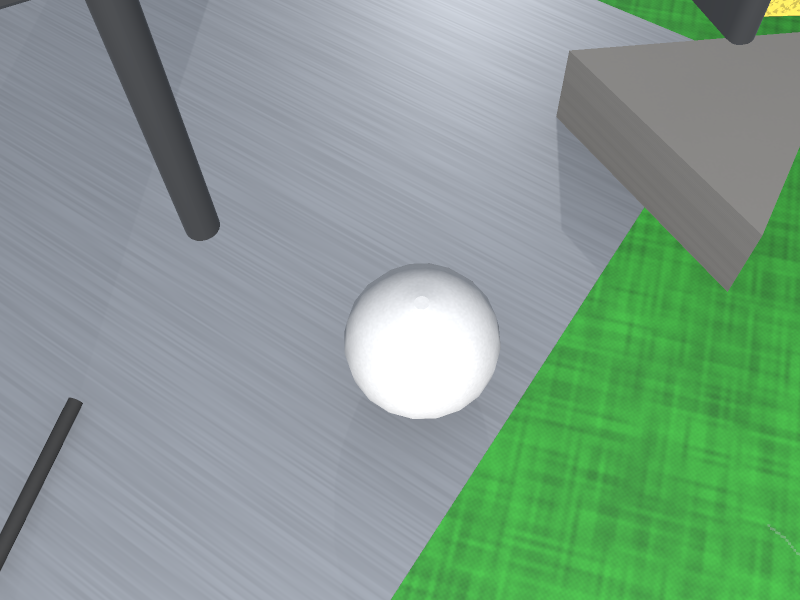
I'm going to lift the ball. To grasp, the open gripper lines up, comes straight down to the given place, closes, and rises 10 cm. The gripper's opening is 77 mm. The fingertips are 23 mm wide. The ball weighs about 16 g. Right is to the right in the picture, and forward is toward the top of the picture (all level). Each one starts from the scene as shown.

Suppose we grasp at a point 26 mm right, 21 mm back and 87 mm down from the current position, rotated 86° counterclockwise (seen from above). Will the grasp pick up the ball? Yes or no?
No

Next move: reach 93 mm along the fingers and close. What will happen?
It's held firmly, and lifts cleanly.

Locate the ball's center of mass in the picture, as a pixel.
(422, 341)

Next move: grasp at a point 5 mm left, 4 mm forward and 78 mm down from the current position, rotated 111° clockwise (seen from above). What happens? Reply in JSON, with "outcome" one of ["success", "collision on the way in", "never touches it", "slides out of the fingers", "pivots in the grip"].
{"outcome": "slides out of the fingers"}

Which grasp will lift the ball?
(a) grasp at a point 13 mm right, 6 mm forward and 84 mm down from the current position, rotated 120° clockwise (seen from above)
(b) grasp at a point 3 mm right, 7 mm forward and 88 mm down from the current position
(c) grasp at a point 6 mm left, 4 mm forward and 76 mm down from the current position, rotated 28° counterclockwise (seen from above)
(b)

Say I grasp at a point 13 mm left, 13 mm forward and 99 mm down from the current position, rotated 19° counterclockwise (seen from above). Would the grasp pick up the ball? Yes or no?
Yes

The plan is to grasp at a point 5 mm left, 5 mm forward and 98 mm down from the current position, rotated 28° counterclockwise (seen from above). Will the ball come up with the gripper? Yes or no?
Yes

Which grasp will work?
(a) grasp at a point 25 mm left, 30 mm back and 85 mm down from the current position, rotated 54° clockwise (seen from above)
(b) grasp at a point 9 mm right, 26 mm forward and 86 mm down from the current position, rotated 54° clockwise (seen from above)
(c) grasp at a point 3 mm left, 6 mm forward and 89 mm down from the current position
(c)
